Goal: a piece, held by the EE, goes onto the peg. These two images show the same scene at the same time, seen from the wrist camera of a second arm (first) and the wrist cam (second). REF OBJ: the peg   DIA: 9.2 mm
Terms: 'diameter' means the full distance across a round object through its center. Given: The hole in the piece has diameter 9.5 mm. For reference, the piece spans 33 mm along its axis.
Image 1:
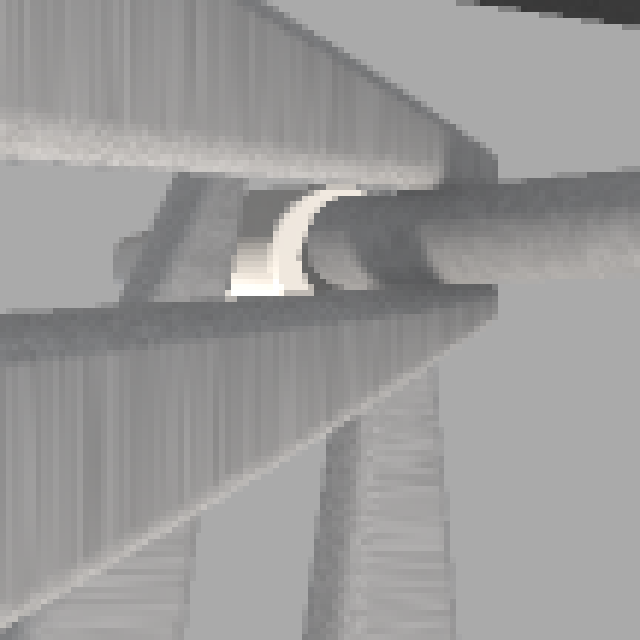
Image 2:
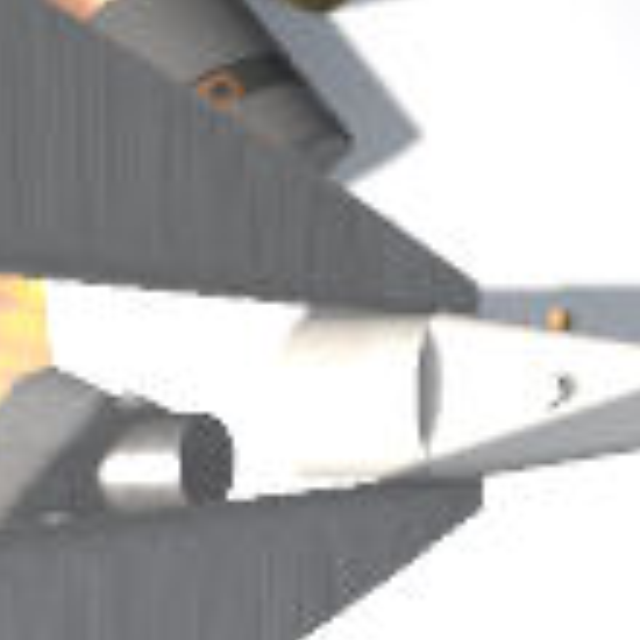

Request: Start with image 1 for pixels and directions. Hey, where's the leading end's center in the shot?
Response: (344, 257)

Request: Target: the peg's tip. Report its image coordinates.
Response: (351, 242)

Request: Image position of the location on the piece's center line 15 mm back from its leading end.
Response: (255, 261)

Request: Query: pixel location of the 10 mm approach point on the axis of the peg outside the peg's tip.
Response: (286, 247)

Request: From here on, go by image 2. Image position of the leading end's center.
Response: (313, 397)

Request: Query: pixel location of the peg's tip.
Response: (207, 463)

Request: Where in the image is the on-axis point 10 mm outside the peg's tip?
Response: (319, 461)

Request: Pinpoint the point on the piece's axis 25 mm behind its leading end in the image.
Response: (590, 396)

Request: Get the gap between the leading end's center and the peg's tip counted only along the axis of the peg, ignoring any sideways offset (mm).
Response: 9.6 mm

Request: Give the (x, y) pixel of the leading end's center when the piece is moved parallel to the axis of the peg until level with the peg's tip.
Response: (206, 398)

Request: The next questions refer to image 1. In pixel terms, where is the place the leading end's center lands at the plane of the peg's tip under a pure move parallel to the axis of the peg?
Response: (405, 253)

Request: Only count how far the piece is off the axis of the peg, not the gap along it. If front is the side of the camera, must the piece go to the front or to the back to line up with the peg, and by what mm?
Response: To the front, 5.8 mm.

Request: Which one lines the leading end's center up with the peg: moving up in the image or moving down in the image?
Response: up
